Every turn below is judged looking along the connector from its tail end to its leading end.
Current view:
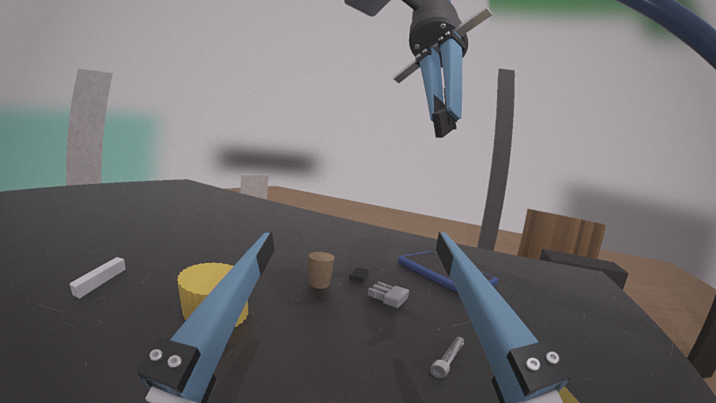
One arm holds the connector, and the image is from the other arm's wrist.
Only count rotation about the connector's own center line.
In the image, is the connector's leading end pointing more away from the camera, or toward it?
toward
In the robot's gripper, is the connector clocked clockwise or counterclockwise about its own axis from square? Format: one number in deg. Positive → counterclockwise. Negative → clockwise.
25.4
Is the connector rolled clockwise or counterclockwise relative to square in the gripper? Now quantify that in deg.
counterclockwise, 25.4 deg
